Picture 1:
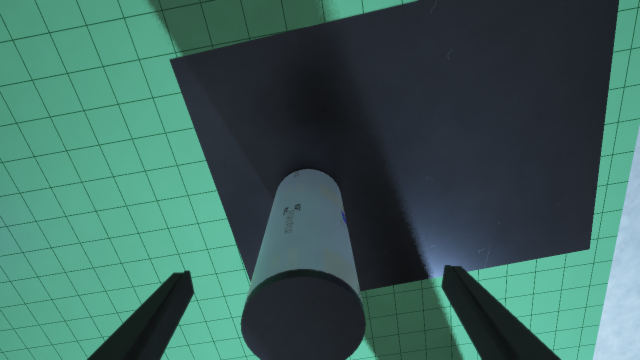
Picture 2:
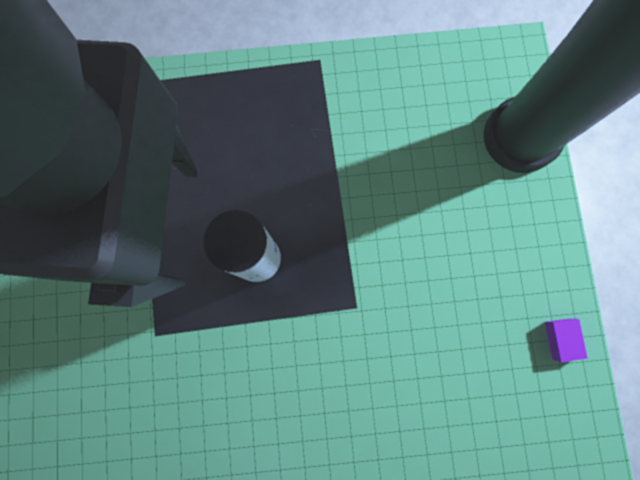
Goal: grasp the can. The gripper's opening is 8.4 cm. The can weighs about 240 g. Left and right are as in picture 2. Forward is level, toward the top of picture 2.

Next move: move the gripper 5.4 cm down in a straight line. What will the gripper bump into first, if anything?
Nothing
